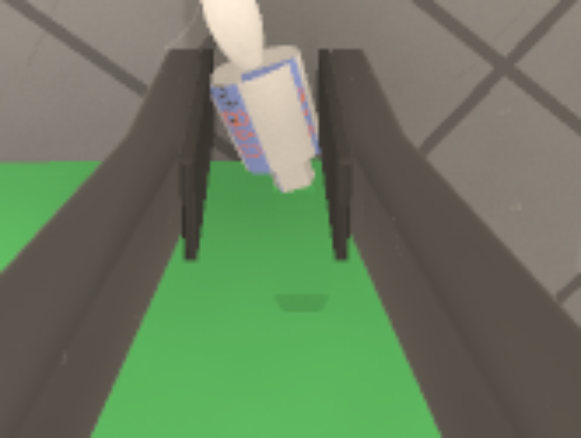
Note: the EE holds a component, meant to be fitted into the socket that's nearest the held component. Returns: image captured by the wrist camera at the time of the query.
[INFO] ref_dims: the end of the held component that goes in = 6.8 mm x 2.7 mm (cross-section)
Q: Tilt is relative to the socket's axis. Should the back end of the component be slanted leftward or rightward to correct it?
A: It should be slanted rightward.

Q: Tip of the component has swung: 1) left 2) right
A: 2

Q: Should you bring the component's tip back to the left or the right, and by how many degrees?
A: The left, 18.2°
